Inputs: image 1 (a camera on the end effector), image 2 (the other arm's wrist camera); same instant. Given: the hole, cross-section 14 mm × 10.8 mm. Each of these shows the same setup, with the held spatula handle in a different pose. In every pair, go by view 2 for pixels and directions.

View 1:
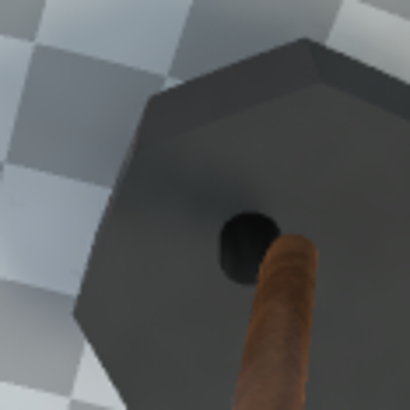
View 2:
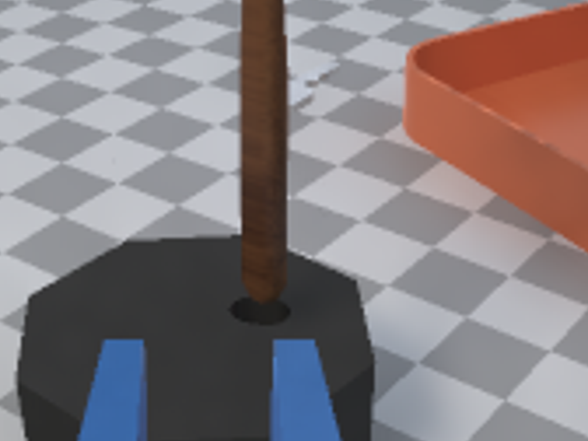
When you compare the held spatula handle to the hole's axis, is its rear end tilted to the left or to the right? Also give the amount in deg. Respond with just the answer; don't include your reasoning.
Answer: Right, 0.8 degrees
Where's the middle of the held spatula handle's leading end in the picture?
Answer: [263, 297]
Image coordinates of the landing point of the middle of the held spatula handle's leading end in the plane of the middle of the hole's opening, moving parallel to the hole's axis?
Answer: [264, 327]
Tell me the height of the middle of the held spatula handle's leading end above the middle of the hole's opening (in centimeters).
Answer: 0.83 cm

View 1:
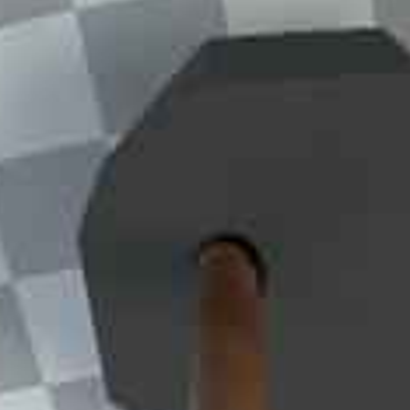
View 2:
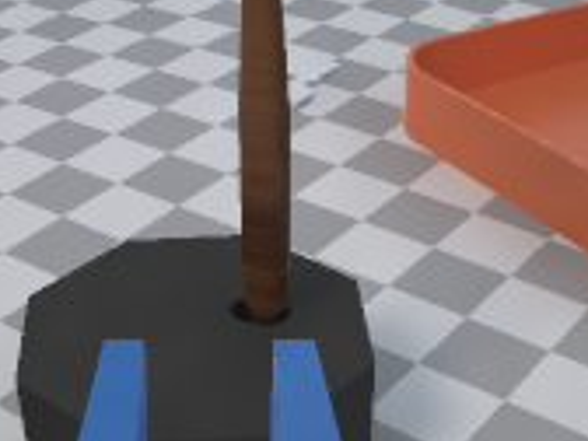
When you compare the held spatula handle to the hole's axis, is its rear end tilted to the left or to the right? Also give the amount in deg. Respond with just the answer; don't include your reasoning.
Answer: 0.0 degrees
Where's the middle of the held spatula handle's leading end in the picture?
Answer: [267, 311]
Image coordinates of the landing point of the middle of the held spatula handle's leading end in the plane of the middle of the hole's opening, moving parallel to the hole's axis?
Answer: [267, 312]
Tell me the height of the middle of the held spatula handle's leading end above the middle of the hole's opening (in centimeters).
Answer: 0.02 cm

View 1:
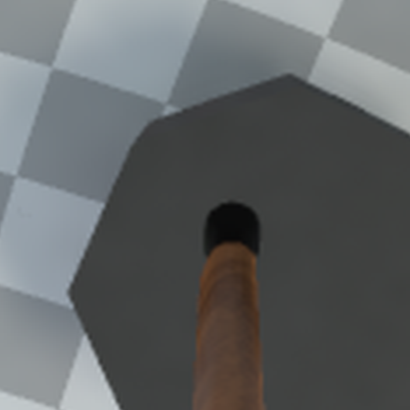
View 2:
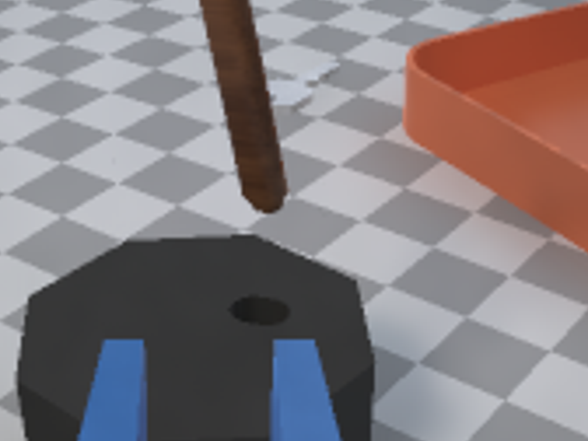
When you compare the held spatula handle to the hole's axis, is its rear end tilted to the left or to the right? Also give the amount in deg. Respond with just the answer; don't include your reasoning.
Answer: Left, 9.6 degrees
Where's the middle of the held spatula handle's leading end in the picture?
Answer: [268, 207]
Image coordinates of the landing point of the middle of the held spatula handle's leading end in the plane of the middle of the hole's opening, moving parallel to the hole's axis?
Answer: [269, 310]
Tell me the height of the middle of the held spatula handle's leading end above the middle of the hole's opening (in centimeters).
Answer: 2.73 cm
